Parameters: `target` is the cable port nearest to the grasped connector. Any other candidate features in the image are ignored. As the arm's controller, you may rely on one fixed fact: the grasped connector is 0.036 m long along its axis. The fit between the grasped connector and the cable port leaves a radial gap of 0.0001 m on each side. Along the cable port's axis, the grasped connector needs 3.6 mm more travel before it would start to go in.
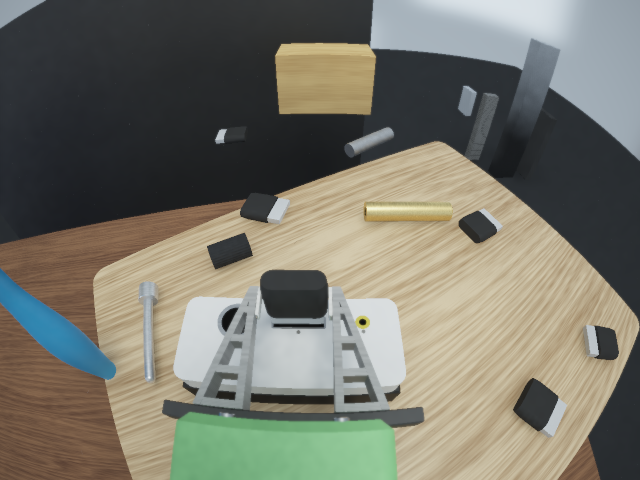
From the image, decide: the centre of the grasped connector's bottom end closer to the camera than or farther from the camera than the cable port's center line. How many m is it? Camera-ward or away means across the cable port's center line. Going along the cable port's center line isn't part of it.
Farther, 0.0001 m
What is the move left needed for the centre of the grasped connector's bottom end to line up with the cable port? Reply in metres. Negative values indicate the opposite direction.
0.0000
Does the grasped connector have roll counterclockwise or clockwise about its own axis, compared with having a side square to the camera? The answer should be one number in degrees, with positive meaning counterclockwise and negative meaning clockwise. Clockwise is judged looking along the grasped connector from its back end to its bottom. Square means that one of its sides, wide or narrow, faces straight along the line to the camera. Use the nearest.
-9
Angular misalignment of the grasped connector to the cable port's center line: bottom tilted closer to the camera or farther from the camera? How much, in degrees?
0 degrees
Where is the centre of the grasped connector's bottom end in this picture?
(298, 319)
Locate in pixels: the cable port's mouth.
(298, 322)
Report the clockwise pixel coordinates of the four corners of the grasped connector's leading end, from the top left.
(273, 314), (323, 315), (323, 323), (272, 323)
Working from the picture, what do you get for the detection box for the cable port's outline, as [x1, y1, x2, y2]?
[273, 317, 324, 327]
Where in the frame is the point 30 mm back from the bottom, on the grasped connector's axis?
(294, 287)
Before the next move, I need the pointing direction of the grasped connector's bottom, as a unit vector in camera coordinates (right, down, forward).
[0.00, 0.66, 0.75]
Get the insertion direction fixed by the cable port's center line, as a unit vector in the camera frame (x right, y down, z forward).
[0.00, 0.66, 0.75]
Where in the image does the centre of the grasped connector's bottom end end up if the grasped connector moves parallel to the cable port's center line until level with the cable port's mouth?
(298, 322)
